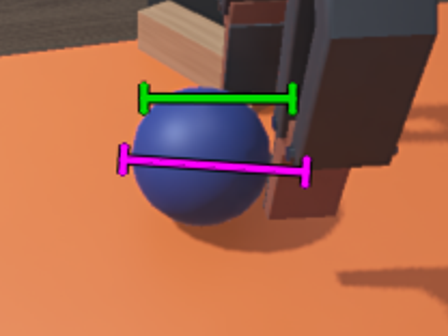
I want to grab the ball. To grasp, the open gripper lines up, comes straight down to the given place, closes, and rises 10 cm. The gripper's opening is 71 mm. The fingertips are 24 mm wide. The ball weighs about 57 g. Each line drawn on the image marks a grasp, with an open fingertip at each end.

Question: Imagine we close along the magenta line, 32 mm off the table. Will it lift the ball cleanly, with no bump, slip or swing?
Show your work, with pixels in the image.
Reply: Open fingertips: (123, 159) and (305, 172)
Way in: clear.
The fingers overlap it by 25 mm from their tips.
Width at the pads: 55 mm
Once gripped, the pads press on it about 10° from head-on.
Weight: about 57 g
Center of mass: (200, 156), 10 mm horizontally from the middle of where it's gripped
The pads can hold that.
Answer: Yes.
